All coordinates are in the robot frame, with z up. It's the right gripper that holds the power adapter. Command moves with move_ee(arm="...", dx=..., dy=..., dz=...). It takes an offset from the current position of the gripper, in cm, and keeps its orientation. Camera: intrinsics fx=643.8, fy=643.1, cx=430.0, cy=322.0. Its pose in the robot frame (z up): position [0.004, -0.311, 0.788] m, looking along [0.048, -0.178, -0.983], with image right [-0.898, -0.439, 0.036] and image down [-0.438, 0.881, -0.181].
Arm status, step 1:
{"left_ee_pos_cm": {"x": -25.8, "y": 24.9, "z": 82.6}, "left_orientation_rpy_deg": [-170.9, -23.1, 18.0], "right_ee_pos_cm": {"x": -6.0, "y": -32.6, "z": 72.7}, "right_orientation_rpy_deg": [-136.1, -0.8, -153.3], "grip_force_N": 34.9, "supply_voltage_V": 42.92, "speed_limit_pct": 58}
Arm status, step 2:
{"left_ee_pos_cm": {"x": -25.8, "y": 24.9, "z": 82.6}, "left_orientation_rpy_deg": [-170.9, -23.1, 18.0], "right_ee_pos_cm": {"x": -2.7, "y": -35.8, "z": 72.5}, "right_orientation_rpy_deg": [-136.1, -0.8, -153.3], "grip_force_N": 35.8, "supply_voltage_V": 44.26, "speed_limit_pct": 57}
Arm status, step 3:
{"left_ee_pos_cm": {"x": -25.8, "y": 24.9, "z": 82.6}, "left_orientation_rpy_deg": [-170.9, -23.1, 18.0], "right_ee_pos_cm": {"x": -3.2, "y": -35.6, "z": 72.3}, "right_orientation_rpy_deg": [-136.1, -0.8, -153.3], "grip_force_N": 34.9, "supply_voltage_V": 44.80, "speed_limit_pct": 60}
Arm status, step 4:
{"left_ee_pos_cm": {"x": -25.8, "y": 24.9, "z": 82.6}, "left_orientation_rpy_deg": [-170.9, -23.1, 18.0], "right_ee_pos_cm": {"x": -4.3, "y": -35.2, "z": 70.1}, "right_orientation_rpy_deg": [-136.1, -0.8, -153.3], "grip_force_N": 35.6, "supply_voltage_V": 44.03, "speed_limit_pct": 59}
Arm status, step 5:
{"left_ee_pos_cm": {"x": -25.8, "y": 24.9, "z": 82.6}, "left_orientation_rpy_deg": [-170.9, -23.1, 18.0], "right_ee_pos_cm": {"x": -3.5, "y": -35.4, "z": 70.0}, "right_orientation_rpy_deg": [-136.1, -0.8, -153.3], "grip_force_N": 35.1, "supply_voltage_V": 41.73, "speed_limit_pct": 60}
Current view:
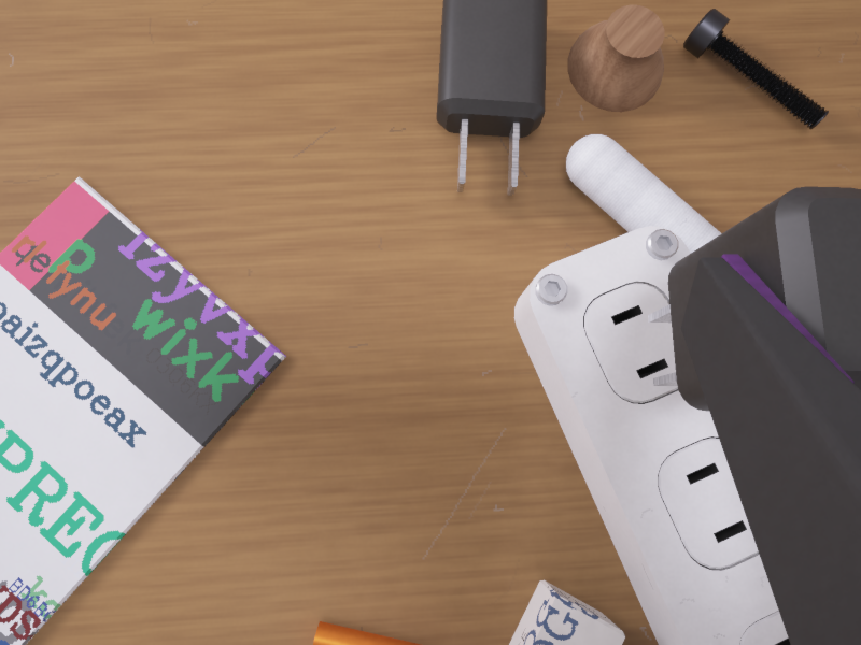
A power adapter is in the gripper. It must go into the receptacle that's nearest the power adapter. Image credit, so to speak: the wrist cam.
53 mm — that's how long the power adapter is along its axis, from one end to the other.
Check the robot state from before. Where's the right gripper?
{"x": -3.5, "y": -35.4, "z": 70.0}
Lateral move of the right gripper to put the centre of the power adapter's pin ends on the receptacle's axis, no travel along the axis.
move_ee(arm="right", dx=0.3, dy=-0.2, dz=0.0)
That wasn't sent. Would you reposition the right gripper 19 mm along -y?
move_ee(arm="right", dx=0.0, dy=-1.9, dz=0.0)
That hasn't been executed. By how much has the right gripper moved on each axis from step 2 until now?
{"x": -0.8, "y": 0.4, "z": -2.5}
